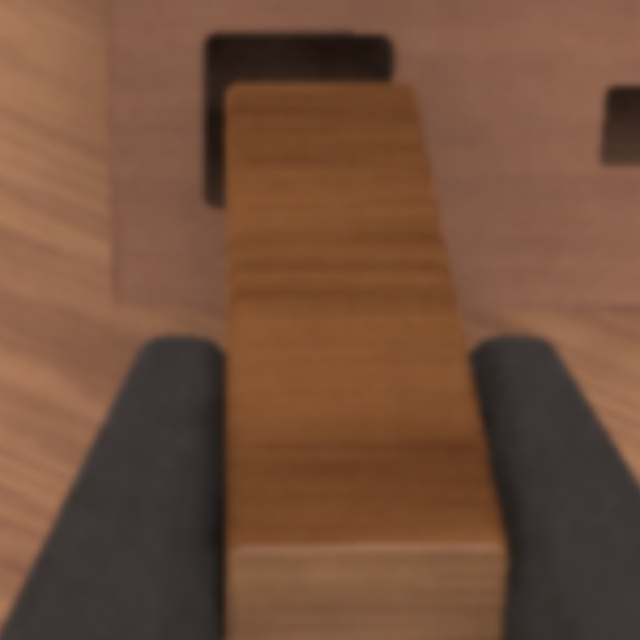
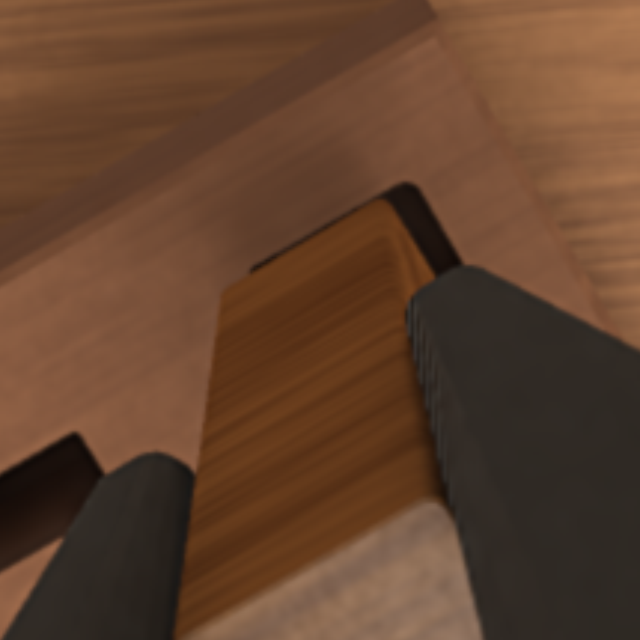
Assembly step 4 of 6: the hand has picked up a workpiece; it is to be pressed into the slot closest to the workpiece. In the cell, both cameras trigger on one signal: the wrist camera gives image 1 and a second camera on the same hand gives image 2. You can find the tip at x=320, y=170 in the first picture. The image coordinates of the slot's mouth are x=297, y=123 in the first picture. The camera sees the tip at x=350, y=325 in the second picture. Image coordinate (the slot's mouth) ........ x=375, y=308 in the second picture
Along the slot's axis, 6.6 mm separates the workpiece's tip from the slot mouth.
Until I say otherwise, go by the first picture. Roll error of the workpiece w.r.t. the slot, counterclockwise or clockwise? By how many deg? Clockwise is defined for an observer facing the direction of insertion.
Counterclockwise, 1 degree

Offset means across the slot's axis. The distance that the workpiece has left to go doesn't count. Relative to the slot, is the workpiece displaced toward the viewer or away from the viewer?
Away from the viewer

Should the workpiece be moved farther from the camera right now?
No
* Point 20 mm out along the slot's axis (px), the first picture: x=301, y=223
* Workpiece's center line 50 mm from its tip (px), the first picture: x=349, y=490
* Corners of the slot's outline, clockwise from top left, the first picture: x=202, y=31, x=395, y=33, x=387, y=211, x=202, y=209
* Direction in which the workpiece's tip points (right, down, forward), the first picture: [-0.02, -0.52, 0.85]
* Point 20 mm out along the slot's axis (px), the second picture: x=387, y=377
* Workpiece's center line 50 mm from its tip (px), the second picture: x=370, y=560
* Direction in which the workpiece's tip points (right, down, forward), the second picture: [-0.03, -0.18, 0.98]
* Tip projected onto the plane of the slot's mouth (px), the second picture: x=347, y=304
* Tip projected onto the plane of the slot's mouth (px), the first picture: x=318, y=138
